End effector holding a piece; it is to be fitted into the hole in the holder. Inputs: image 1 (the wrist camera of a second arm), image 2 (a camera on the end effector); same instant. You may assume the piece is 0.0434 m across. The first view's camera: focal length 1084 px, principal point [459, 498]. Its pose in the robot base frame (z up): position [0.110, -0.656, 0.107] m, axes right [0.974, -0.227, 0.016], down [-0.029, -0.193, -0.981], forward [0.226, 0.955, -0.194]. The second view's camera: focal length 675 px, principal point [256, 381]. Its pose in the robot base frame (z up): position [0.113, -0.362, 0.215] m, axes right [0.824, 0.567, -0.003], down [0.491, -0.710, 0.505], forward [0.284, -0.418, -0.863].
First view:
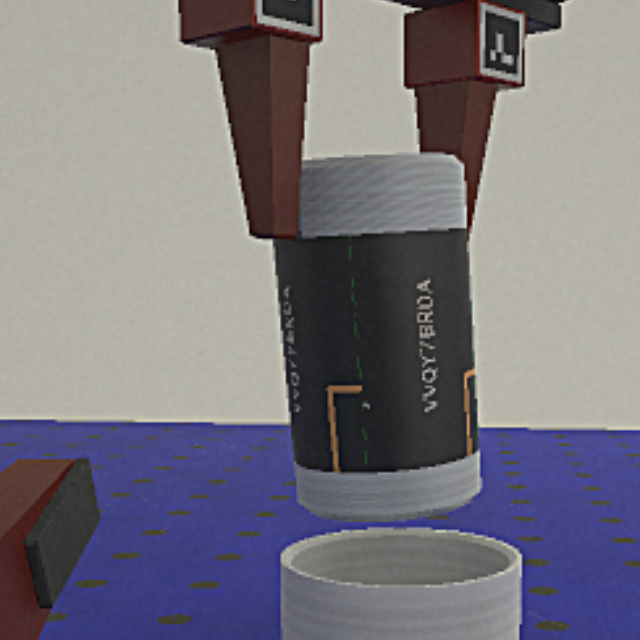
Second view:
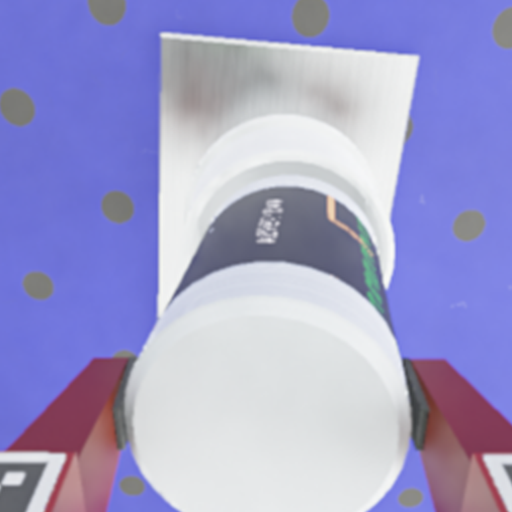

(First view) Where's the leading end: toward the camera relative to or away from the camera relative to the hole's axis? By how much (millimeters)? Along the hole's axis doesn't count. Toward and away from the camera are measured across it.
Away, 3.0 mm
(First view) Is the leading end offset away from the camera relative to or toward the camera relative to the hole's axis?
Away
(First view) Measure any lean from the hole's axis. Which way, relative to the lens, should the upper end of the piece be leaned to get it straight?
Away from the lens
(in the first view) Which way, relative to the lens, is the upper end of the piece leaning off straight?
Toward the lens
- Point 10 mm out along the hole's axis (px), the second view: [287, 275]
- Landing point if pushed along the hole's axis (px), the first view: [390, 551]
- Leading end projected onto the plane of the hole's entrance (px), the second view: [287, 246]
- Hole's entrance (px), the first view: [401, 554]
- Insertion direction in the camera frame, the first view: [-0.02, 0.98, 0.19]
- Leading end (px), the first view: [390, 499]
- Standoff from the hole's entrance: 12.6 mm
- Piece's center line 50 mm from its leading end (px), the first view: [374, 285]
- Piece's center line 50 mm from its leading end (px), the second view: [275, 355]
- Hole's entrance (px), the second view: [286, 261]
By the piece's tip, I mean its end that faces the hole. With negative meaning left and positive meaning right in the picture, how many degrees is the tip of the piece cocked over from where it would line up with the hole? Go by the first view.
4°
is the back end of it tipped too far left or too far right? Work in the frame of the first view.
left
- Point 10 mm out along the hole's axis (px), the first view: [401, 513]
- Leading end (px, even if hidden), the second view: [289, 263]
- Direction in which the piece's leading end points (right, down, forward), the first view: [0.06, 0.97, 0.24]
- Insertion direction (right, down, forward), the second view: [0.00, -0.50, 0.86]
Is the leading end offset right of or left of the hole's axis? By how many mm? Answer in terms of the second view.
Right, 0.7 mm
